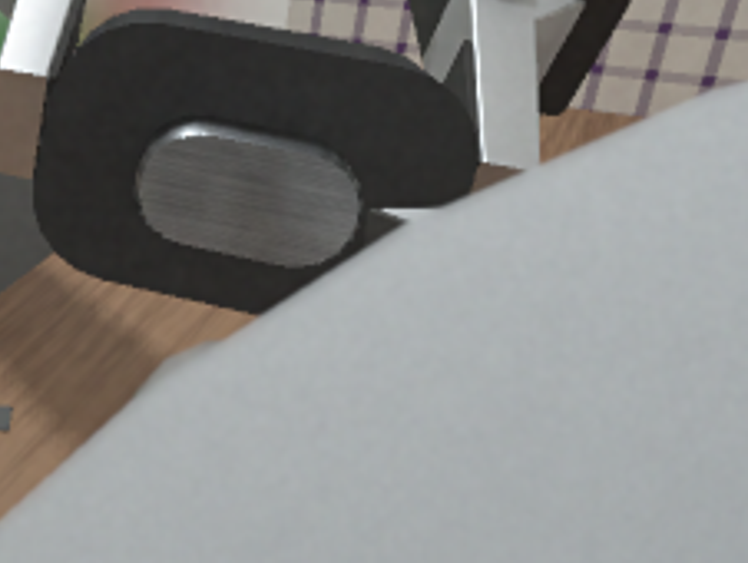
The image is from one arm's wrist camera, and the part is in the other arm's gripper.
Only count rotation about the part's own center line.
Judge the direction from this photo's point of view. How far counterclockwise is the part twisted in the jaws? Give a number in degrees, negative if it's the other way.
0
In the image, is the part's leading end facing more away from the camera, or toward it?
toward
